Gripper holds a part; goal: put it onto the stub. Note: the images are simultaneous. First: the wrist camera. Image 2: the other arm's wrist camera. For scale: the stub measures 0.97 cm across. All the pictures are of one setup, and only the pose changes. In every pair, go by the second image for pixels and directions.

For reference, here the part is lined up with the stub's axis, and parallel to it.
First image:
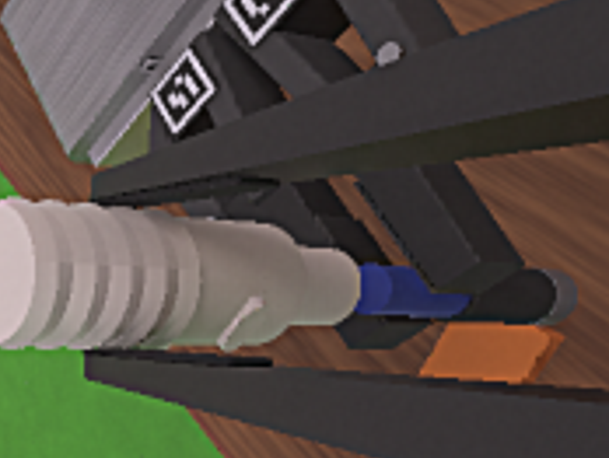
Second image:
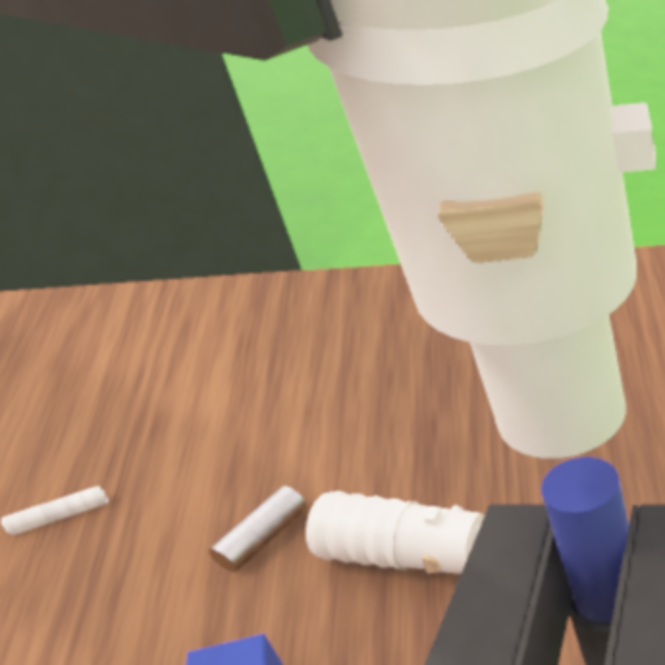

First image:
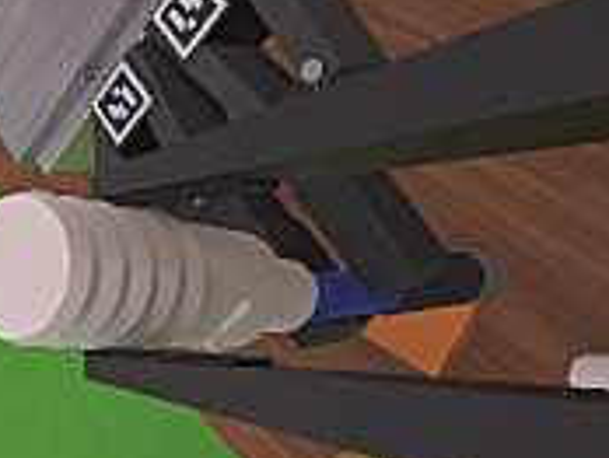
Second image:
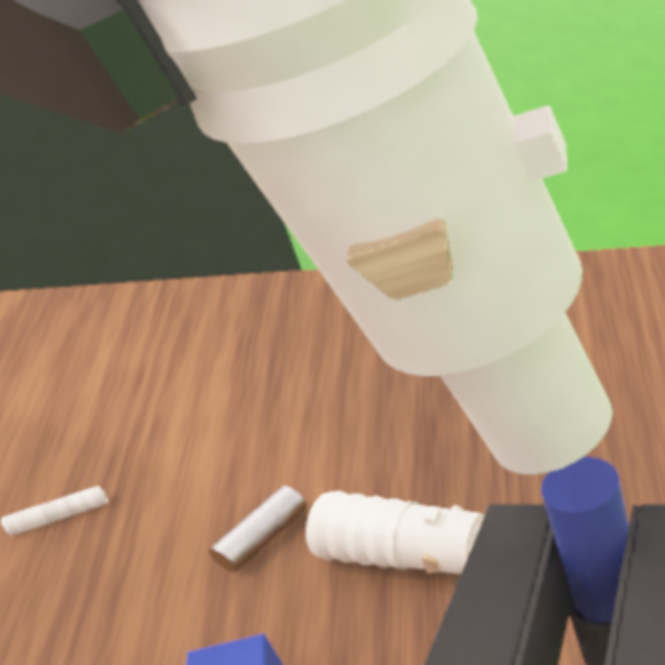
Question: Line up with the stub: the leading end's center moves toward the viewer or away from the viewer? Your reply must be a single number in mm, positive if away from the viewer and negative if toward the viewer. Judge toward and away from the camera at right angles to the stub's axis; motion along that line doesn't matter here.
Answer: 0.0

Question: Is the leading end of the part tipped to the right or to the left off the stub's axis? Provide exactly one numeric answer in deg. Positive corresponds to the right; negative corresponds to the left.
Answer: +12

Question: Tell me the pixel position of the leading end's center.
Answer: (553, 429)

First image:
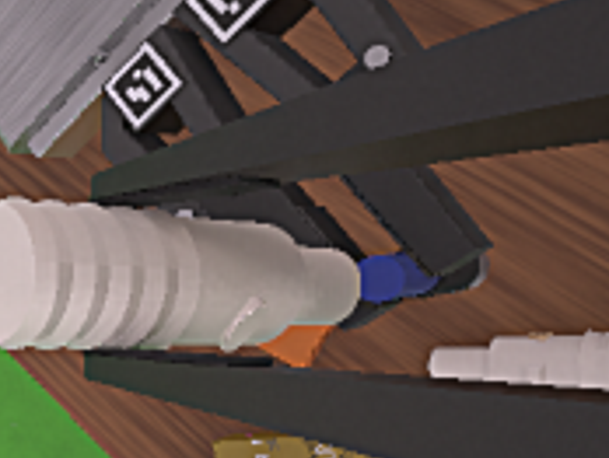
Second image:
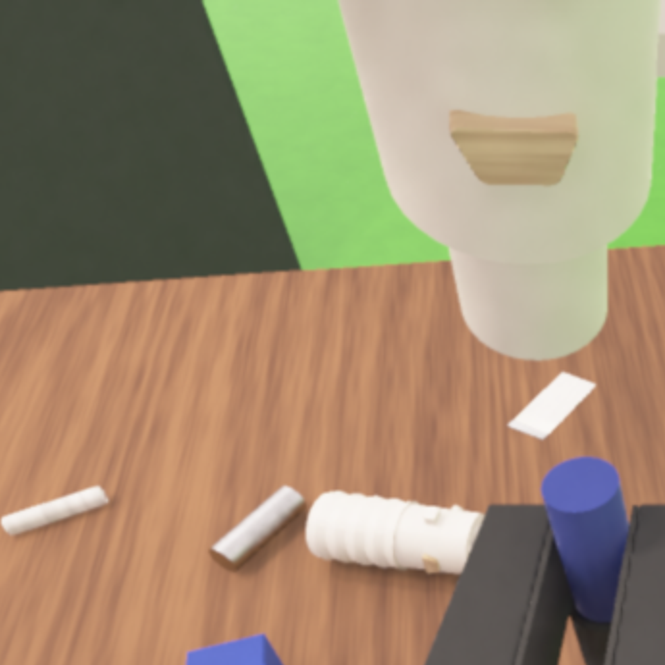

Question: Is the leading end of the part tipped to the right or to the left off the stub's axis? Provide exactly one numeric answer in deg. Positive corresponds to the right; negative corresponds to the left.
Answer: -5

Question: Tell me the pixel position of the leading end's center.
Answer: (535, 304)

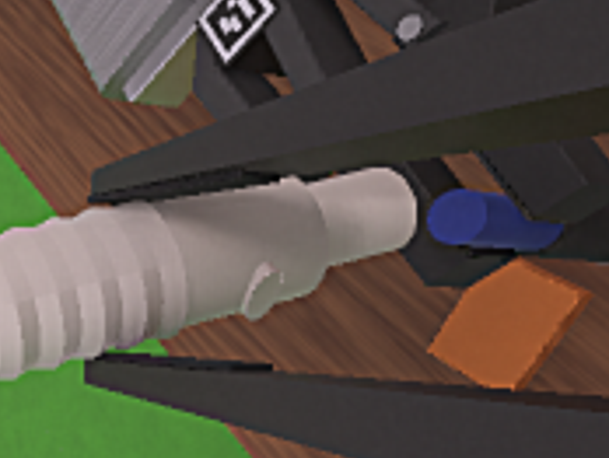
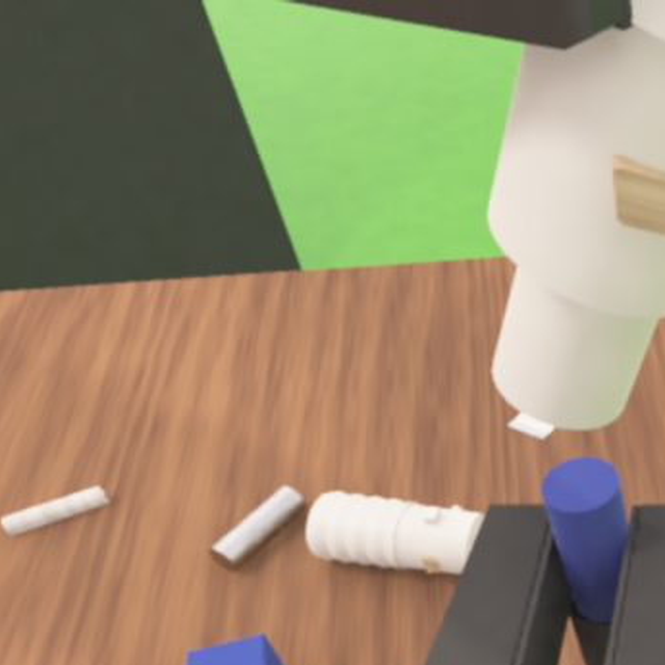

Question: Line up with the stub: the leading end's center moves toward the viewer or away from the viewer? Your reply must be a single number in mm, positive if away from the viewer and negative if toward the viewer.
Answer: +1.6

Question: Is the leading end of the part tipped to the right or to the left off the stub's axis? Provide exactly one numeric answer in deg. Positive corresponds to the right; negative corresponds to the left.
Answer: -23

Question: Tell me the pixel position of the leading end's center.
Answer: (560, 384)
